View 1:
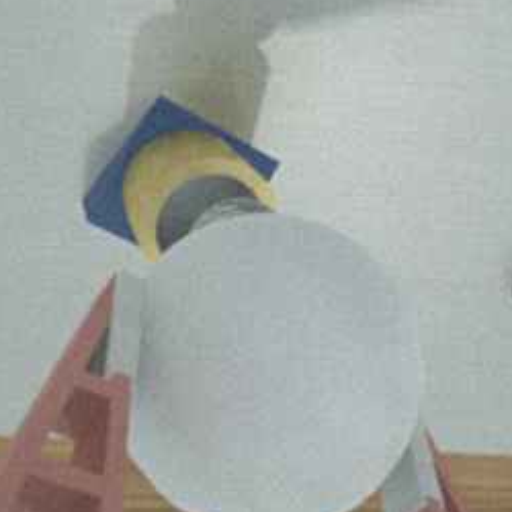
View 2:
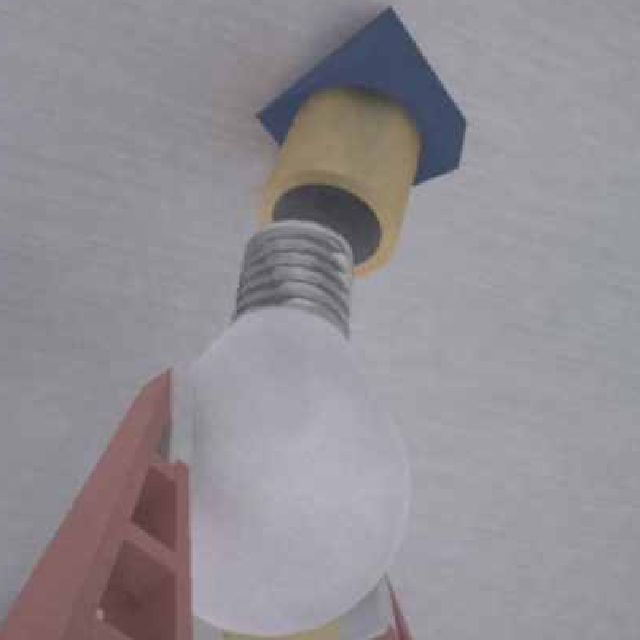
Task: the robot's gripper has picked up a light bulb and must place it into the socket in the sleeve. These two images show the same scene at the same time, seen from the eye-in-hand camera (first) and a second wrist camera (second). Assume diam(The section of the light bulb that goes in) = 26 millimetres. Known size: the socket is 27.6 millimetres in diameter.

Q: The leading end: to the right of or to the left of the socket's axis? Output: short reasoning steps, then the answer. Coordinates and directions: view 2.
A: Leading end at (299, 255), socket at (326, 227)
Gap along the axis ≈ 13.1 mm
Pushed straight in, it lands at (313, 217)
Its miss has a component of 15.3 px to the left
Scale that way ≈ 4.12 px/mm
Offset = 15.3 / 4.12 = 3.7 mm
Answer: left
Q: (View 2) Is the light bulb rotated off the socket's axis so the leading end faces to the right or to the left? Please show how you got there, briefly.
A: Leading end at (299, 255)
50 mm back along its center line: (273, 449)
If it were straight, that would be at (234, 437)
The difference has a component of 41.0 px to the right
At about 5.23 px/mm, that's 41.0 / 5.23 = 7.8 mm
Its tail end leans asin(7.8 / 50) = 9° that way, so its leading end points to the left
Answer: left
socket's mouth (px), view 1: (211, 228)
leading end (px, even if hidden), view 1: (240, 249)
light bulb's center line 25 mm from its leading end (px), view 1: (249, 291)
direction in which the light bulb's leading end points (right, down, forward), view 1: [-0.13, -0.25, 0.96]
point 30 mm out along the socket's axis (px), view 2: (294, 319)
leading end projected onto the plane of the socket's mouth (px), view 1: (227, 232)
